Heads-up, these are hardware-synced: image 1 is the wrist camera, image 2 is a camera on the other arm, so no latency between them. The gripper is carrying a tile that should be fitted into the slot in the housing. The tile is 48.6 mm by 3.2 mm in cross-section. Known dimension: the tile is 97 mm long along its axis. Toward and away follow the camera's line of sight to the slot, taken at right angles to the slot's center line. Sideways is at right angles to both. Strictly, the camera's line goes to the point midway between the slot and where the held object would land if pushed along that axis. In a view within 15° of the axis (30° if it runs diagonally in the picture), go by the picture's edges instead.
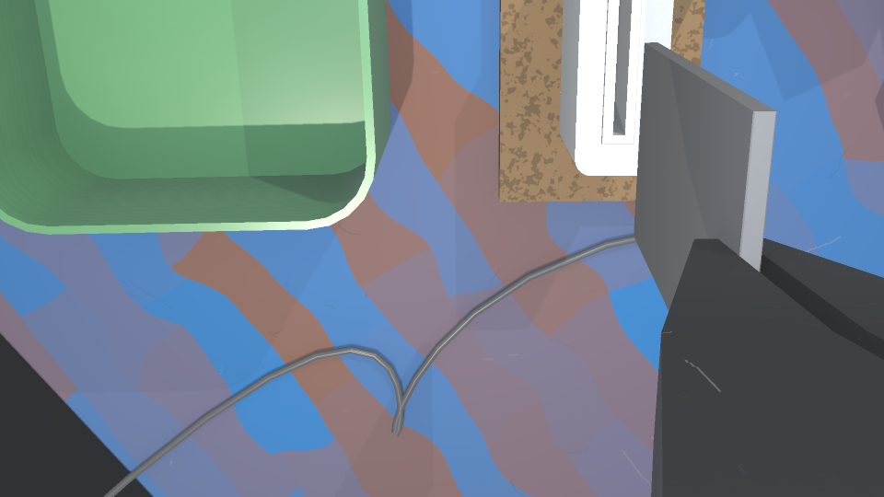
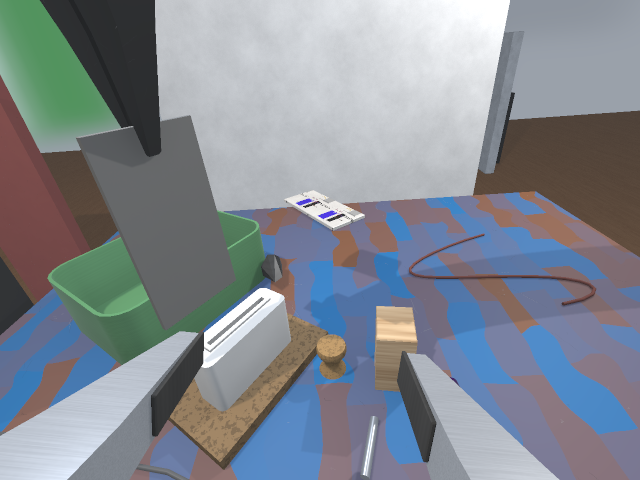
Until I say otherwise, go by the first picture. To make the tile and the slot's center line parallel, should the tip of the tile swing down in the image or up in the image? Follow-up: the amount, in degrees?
0°

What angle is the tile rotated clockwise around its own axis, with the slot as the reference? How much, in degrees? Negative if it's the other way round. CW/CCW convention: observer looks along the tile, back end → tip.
0

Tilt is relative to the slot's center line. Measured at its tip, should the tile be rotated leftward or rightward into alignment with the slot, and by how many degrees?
Leftward, 2°

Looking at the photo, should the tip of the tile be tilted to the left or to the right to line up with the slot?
To the left.

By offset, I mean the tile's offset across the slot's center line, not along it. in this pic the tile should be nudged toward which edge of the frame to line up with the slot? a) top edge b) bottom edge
a

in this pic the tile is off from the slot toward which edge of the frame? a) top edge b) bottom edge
b
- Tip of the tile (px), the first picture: (645, 142)
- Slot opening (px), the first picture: (623, 47)
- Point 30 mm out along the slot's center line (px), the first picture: (644, 60)
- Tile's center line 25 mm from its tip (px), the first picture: (662, 165)
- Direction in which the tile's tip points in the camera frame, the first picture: [0.06, -0.32, 0.95]
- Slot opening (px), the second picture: (237, 319)
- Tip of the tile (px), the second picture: (202, 302)
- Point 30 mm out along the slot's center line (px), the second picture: (228, 283)
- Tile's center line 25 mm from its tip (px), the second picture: (189, 265)
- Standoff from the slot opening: 30.7 mm
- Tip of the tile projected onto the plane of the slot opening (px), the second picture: (215, 339)
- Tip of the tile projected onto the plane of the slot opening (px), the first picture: (623, 119)
